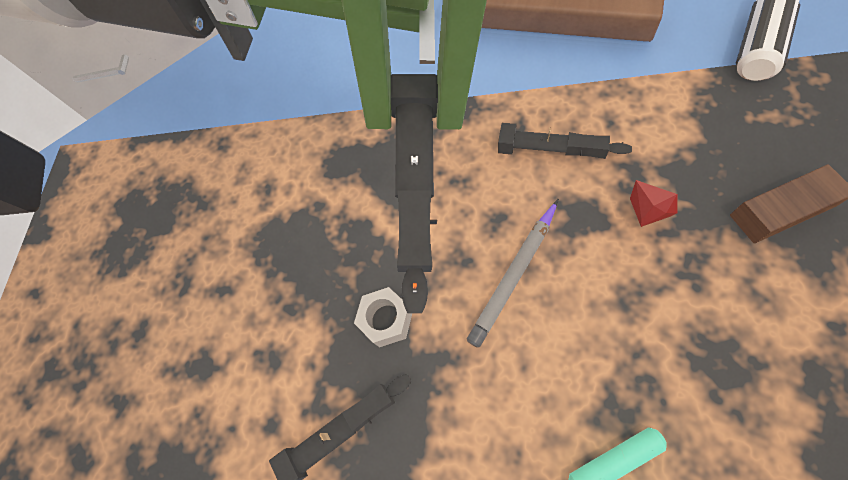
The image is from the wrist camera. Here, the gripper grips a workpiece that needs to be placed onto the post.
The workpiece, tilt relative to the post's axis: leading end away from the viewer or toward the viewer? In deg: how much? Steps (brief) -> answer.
Leading end at [414, 84]
50 mm back along its center line: [414, 228]
If it were straight, that would be at [413, 226]
The difference has a component of 1.6 px away from the viewer
At about 1.09 px/mm, that's 1.6 / 1.09 = 1.5 mm
Its tail end leans asin(1.5 / 50) = 2° that way, so its leading end points toward the viewer
So: toward, 2 degrees
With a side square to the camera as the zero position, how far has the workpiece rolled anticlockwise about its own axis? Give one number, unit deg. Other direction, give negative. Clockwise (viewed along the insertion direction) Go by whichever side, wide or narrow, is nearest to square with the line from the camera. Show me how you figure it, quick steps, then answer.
Across its leading end, its midline runs from [391, 84] to [436, 84]
Square to the camera, that would run from [391, 84] to [436, 84]
So it's rolled about 0°
So: 0
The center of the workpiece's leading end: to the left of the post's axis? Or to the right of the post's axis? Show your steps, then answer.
Leading end at [414, 84], post at [427, 62]
Gap along the axis ≈ 9.3 mm
Pushed straight on, it lands at [414, 61]
Its miss has a component of 13.2 px to the left
Scale that way ≈ 2.94 px/mm
Offset = 13.2 / 2.94 = 4.5 mm
So: left
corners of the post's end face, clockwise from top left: [419, 60], [435, 60], [434, 63], [419, 63]
